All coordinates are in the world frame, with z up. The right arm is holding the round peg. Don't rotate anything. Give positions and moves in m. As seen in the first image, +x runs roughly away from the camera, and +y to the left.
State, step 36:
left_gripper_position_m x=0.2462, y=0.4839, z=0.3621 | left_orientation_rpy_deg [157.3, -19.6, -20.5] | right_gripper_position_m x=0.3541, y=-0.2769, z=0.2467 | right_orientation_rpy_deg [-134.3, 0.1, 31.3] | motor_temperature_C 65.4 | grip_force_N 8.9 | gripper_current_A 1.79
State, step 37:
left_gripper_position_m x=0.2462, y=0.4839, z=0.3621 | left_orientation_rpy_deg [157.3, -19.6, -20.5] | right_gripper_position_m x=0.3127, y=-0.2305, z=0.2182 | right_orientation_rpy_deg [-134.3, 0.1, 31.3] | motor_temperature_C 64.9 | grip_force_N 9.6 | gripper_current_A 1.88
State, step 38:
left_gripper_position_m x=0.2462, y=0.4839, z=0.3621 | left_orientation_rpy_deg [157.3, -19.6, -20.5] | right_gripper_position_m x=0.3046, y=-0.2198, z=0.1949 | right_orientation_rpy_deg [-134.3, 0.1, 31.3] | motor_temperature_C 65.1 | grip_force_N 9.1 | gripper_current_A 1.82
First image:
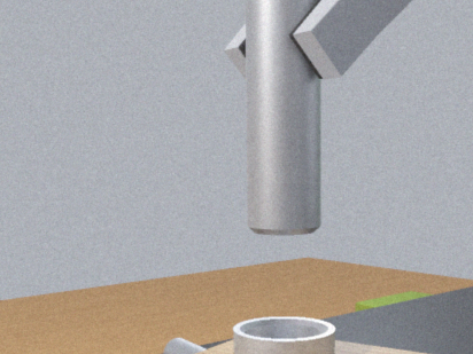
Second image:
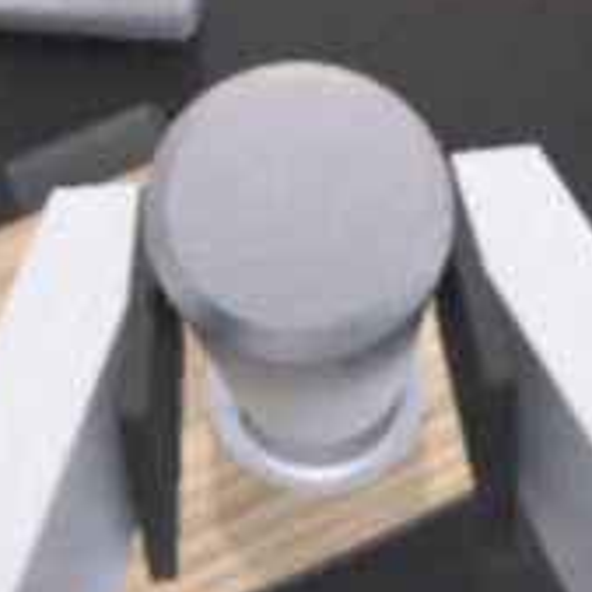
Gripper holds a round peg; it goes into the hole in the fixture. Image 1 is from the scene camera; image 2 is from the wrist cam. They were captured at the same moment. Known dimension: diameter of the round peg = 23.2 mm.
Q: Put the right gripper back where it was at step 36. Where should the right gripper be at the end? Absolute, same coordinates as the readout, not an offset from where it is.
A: x=0.3541, y=-0.2769, z=0.2467

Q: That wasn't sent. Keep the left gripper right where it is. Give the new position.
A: x=0.2462, y=0.4839, z=0.3621
